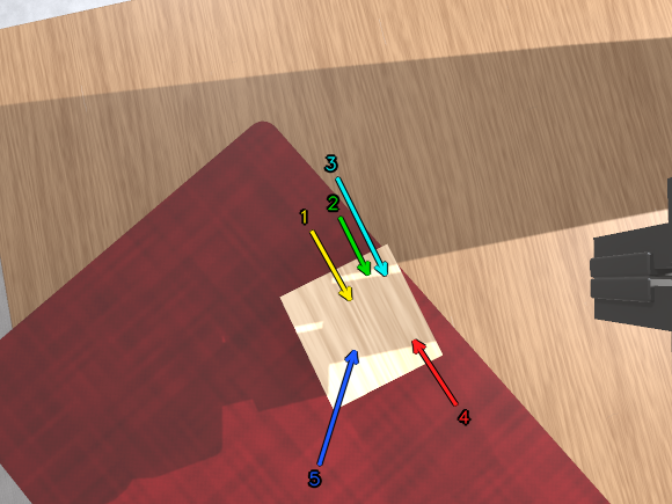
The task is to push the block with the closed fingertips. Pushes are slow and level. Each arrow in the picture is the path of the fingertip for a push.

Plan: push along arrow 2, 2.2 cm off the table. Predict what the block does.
It slides, and turns clockwise by about 20° (seen from above).
